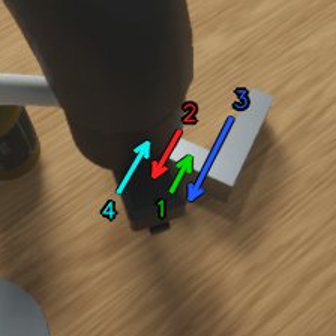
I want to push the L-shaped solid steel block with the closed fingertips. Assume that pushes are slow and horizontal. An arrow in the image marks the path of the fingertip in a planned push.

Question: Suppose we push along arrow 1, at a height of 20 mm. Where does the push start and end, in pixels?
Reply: From (171, 191) to (189, 157)

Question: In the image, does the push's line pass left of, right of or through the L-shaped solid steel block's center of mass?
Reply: Left of it

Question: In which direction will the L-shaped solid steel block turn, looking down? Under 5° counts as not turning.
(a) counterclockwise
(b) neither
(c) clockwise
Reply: c
